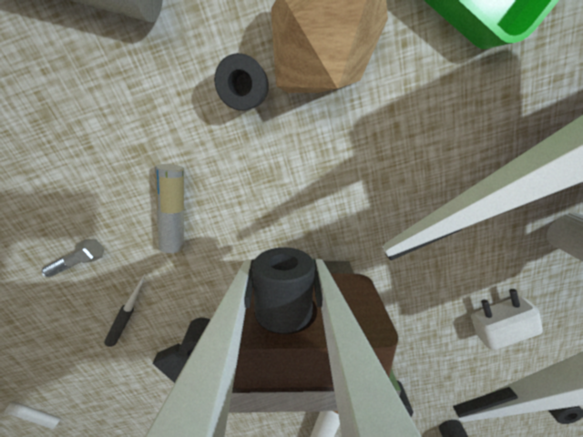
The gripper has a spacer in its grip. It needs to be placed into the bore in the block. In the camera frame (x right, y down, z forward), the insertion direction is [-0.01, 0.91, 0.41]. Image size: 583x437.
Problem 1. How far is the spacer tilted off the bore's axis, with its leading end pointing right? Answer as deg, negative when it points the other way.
0.0
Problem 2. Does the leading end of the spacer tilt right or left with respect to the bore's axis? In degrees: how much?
0.0°
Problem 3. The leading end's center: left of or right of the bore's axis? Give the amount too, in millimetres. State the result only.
Left, 1 mm
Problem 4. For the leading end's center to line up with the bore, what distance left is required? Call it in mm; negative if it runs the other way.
-1
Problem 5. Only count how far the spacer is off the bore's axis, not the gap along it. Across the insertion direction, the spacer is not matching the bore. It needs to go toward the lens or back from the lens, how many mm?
Back from the lens, 4 mm.
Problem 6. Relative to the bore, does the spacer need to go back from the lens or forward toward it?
Back from the lens, 4 mm.
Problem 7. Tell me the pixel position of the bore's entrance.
(285, 309)
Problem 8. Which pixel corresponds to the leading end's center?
(283, 310)
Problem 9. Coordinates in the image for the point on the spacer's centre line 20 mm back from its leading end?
(283, 267)
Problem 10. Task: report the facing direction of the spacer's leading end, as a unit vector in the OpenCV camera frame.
[-0.01, 0.91, 0.41]
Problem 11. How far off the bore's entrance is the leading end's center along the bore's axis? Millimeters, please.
3 mm
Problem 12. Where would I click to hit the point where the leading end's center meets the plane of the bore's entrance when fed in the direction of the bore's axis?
(283, 316)
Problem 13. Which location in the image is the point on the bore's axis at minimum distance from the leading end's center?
(286, 303)
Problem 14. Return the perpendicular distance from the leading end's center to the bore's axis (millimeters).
4 mm
